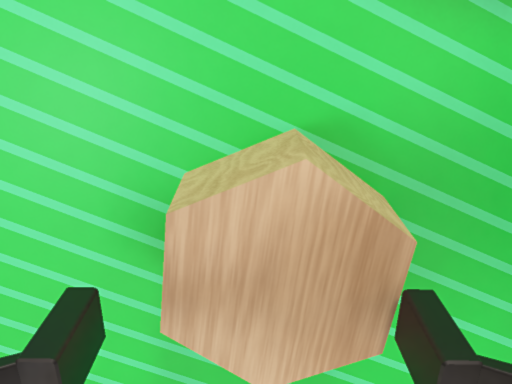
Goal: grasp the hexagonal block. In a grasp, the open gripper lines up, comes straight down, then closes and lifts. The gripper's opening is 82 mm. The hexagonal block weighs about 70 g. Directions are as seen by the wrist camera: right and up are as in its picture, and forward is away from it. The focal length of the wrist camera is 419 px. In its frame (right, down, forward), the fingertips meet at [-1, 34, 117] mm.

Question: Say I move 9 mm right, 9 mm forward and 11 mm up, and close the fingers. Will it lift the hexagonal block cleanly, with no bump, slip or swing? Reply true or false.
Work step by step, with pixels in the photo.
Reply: Open fingertips: [142, 268] and [415, 270]
Their height above the table: 21 mm
Way in: clear.
The fingers overlap it by 10 mm from their tips.
Width at the pads: 67 mm
Once gripped, the pads press on it about 5° from head-on.
Weight: about 70 g
Center of mass: [279, 259], 1 mm horizontally from the middle of where it's gripped
The pads can hold that.
Answer: true
